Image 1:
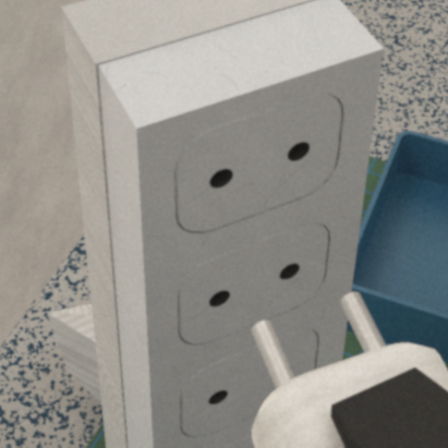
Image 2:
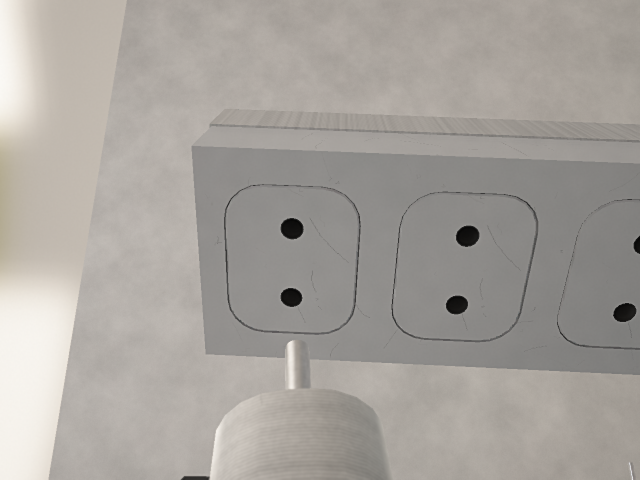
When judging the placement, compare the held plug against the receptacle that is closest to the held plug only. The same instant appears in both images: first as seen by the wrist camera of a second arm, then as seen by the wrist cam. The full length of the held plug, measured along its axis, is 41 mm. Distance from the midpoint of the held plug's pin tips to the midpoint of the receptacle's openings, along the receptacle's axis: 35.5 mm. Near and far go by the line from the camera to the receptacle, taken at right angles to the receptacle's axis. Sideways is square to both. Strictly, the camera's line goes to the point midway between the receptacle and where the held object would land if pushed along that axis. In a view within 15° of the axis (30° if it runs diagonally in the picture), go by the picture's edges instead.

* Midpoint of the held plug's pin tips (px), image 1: x=305, y=310
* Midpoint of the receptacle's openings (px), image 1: x=260, y=164
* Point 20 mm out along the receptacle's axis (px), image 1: x=304, y=228
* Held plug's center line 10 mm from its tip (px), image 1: x=325, y=353
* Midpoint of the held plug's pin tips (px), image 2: x=298, y=385
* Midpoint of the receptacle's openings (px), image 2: x=291, y=264
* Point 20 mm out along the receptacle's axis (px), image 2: x=283, y=306
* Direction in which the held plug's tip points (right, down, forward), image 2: [-0.06, -0.49, 0.87]
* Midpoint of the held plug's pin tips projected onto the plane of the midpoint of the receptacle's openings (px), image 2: x=308, y=293
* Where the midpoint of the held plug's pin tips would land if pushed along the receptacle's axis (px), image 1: x=227, y=190

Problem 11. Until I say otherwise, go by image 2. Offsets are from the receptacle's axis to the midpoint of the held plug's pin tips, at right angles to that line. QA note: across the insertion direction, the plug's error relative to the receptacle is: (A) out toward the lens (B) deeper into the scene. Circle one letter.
B

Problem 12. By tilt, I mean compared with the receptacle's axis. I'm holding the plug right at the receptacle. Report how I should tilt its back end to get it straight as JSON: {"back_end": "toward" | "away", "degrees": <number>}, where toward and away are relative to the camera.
{"back_end": "toward", "degrees": 5}

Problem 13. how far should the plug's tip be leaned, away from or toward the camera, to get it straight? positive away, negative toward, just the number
+5°

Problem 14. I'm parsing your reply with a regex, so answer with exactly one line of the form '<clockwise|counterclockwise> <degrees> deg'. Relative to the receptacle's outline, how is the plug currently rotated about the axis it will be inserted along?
counterclockwise 2 deg

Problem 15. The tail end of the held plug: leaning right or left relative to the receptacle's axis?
Right

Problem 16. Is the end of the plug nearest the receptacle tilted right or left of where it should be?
left
